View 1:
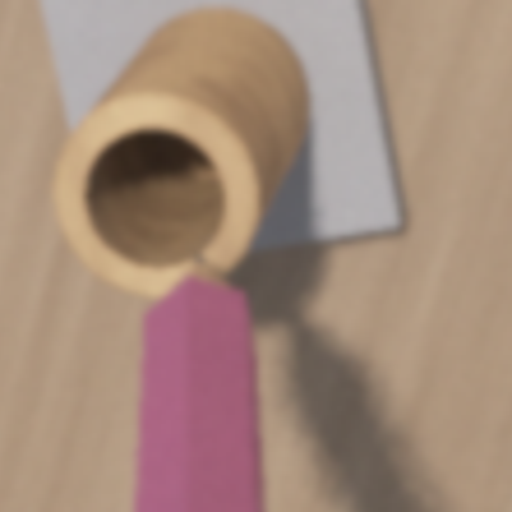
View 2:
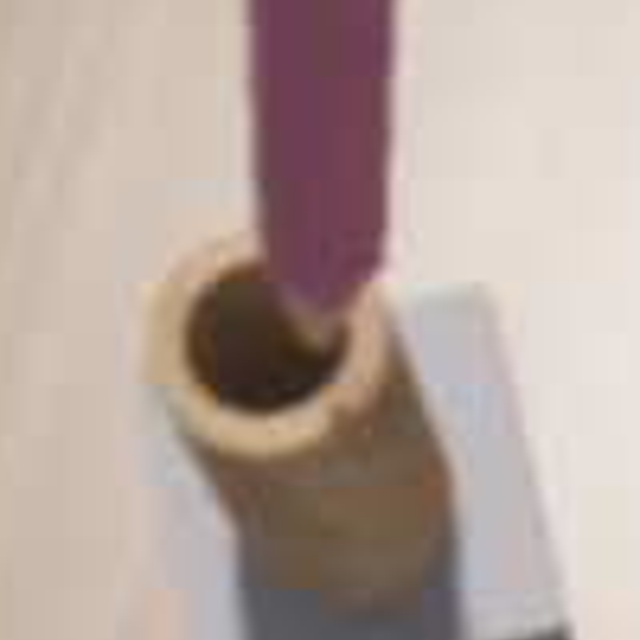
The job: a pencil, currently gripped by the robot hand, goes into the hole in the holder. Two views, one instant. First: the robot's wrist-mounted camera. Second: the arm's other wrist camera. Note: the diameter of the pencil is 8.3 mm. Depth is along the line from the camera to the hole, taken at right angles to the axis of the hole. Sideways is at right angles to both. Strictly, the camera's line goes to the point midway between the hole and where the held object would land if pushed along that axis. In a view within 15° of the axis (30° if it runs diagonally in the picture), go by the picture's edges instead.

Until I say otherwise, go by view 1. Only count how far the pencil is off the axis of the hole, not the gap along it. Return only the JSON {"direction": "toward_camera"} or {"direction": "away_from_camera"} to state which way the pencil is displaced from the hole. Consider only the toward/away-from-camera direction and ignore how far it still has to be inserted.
{"direction": "away_from_camera"}

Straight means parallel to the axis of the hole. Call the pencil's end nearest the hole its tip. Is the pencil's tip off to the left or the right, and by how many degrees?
The left, 7.6°

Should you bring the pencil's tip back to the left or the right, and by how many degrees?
The right, 7.6°

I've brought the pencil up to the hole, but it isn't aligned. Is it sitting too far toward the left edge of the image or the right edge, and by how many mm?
The right edge, 5 mm

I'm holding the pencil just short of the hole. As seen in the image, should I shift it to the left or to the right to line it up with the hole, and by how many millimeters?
To the left, 5 mm

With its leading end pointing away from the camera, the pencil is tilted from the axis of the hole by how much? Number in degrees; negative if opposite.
4.9

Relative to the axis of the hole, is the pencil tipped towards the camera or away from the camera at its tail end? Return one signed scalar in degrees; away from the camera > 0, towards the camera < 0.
-4.9
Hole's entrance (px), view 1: [154, 198]
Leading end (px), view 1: [200, 261]
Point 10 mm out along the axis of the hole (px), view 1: [131, 233]
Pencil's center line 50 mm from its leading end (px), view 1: [201, 487]
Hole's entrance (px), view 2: [266, 336]
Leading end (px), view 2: [319, 353]
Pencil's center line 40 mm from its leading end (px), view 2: [319, 89]
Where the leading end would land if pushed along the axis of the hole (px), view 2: [332, 381]
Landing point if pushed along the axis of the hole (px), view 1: [210, 243]

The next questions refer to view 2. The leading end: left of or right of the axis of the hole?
Right

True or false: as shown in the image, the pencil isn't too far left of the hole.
True
